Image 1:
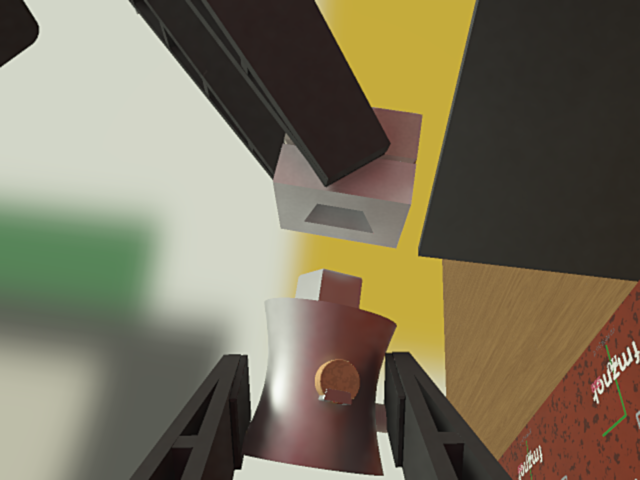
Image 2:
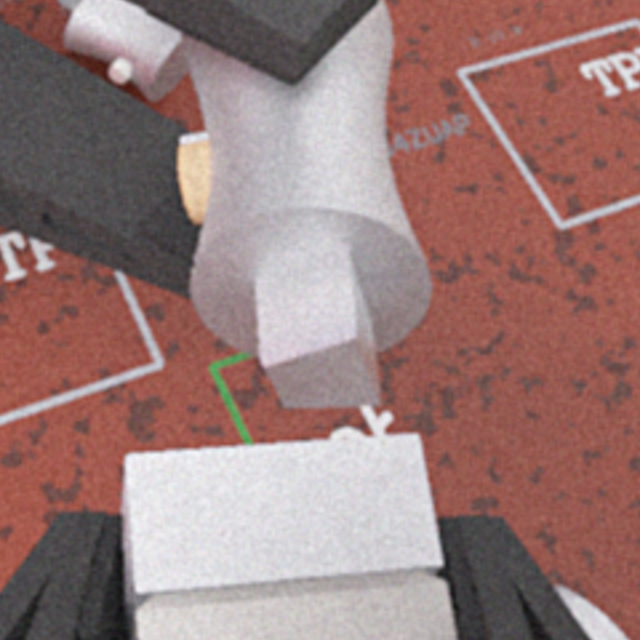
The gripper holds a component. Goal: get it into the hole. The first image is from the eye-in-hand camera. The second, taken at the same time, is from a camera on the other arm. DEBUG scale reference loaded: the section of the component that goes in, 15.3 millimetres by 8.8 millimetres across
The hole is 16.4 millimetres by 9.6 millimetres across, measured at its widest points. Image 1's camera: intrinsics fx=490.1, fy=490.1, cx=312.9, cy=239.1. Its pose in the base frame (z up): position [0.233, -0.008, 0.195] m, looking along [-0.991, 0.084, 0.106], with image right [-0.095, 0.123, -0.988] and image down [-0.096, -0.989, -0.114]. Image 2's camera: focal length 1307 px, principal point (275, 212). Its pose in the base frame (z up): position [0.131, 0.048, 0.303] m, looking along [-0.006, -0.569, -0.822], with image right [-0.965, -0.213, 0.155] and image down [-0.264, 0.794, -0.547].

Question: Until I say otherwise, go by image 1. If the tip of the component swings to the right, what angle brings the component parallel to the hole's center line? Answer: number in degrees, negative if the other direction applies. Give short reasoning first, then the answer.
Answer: Tip at (336, 277)
30 mm back along its center line: (317, 417)
If it were straight, that would be at (310, 415)
The difference has a component of 7.1 px to the right
At about 4.96 px/mm, that's 7.1 / 4.96 = 1.4 mm
Its back end leans asin(1.4 / 30) = 3° that way, so its tip points to the left
Answer: +3

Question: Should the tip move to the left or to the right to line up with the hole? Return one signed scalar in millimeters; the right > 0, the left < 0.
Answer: -1.9

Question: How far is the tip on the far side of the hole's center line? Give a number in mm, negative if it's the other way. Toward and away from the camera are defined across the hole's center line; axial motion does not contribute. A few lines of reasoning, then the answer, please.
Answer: Image 1: tip at (336, 277), hole at (339, 217)
Image 2: tip at (321, 381), hole at (253, 506)
Let g be the gap along the axis, d the offset away from image 1's camera, and s the offset to the right in image 1
s ≈ 1.9 mm
In image 1 it looks 13.4 mm out along the axis: 0.89 g + 0.46 d = 13.4
In image 2 it looks 7.2 mm across the axis (right is positive): 0.99 d - 0.1 s = 7.2
Solving: g = 11.2 mm, d = 7.5 mm
Answer: +7.5

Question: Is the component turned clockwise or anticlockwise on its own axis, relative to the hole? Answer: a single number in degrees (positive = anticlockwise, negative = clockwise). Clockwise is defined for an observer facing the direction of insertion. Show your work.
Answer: Across its tip, its midline runs from (306, 270) to (365, 284)
Matched to the hole, that would run from (305, 273) to (367, 281)
So it's rolled about 19° clockwise
Answer: -19

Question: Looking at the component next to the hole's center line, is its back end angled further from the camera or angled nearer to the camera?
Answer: Further
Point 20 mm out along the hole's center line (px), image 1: (322, 302)
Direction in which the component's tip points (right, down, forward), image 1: [0.15, -0.92, 0.36]
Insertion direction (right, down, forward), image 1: [0.19, -0.89, 0.41]
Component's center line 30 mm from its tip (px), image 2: (294, 110)
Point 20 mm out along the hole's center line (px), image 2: (227, 288)
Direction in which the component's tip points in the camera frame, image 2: [0.07, 0.84, -0.54]
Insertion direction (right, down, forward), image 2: [0.12, 0.86, -0.49]
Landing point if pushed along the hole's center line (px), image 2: (339, 504)
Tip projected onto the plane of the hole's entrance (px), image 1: (344, 233)

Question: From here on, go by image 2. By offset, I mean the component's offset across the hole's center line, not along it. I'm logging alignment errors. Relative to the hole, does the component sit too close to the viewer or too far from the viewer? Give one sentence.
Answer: It sits too far from the viewer.

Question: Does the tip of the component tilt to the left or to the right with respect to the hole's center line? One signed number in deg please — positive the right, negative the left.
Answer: -3

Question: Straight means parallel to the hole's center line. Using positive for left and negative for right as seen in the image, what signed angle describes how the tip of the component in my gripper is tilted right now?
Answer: 3°
